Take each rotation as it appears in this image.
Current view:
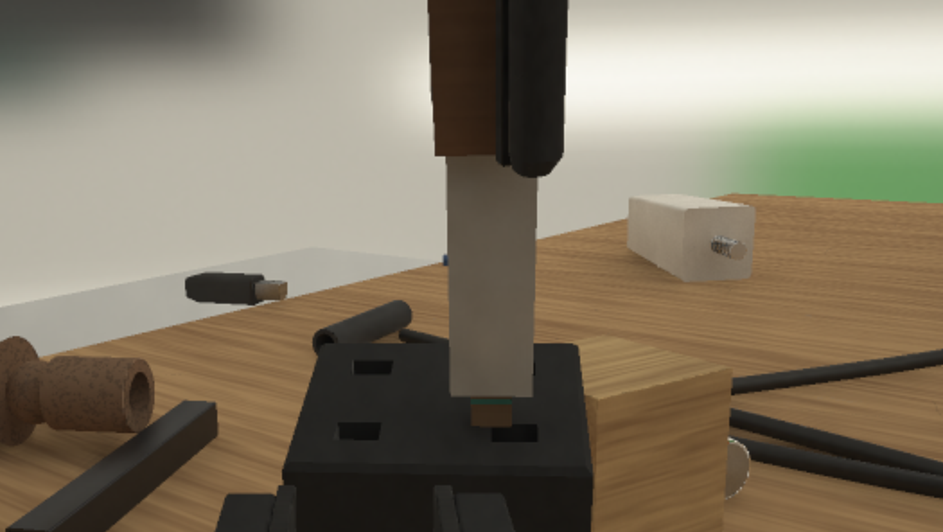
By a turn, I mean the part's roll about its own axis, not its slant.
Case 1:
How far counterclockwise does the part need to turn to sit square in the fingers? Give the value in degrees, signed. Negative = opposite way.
25
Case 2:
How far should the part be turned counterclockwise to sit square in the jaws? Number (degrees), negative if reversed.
25
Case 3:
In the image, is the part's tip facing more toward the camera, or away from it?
away
